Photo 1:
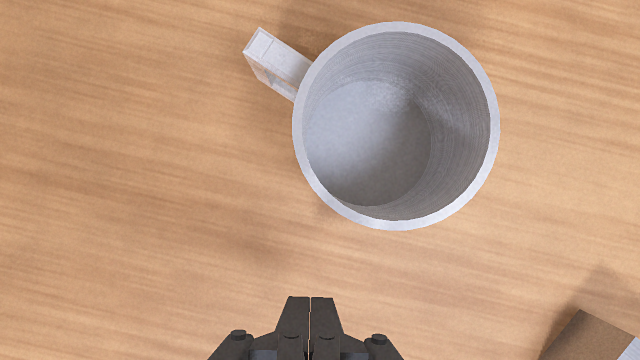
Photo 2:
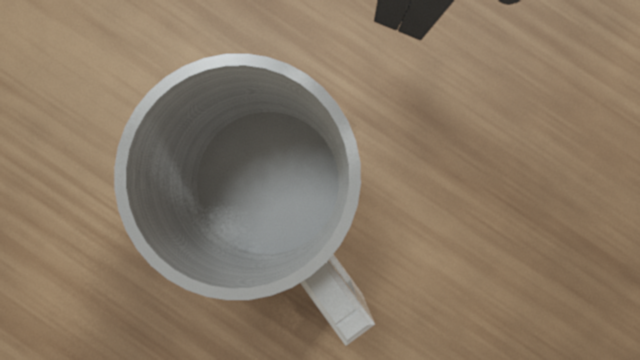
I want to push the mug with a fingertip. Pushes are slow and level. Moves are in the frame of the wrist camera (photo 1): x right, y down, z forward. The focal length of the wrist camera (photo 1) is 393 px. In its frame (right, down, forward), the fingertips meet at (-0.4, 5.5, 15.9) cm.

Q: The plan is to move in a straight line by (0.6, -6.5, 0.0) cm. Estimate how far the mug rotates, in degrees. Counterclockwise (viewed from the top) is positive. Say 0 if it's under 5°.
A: -10
